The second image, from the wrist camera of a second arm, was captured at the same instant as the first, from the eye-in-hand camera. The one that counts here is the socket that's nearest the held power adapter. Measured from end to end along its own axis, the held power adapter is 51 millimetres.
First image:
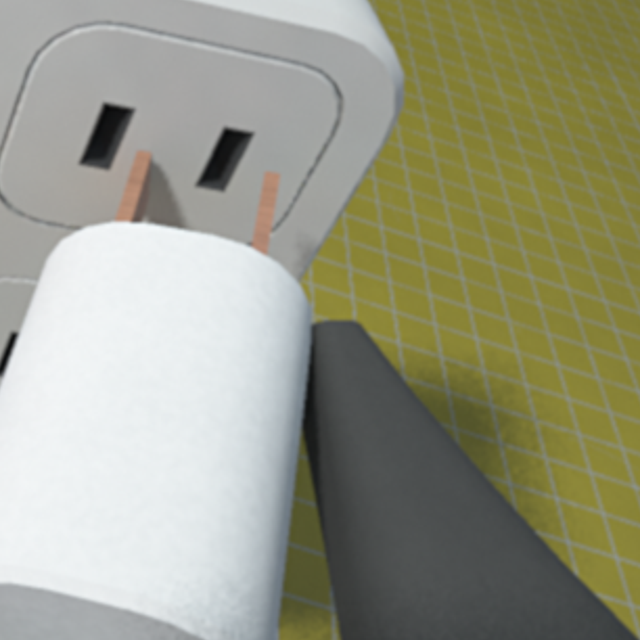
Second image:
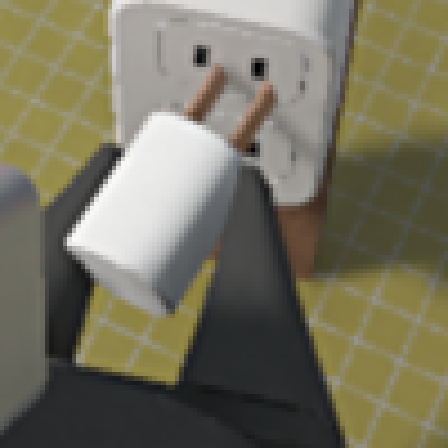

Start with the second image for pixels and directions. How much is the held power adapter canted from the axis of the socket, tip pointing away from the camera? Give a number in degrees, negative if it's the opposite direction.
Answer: -9.2
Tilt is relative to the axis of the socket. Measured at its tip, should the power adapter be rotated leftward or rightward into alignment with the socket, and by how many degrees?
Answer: Leftward, 16.3°
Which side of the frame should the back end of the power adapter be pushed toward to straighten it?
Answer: Right
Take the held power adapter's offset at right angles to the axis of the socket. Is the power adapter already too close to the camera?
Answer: No
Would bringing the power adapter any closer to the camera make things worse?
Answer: No
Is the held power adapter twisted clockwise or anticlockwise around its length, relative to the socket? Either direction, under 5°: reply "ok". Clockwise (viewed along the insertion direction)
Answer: anticlockwise
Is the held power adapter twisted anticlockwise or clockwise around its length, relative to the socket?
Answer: anticlockwise
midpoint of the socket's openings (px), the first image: [166, 148]
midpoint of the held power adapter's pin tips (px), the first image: [205, 182]
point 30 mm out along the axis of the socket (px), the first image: [220, 386]
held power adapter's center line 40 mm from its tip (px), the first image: [121, 536]
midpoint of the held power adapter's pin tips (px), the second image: [247, 80]
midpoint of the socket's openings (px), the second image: [230, 62]
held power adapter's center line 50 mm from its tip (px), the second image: [120, 278]
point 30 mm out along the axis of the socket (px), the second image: [195, 185]
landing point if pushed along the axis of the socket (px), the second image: [250, 70]
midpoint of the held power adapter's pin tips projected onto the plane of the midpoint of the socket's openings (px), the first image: [201, 167]
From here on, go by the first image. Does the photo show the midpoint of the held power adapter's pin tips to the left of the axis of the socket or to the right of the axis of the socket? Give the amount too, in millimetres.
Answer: right, 3 mm
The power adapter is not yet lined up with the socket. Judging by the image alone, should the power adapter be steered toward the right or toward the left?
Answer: Toward the left
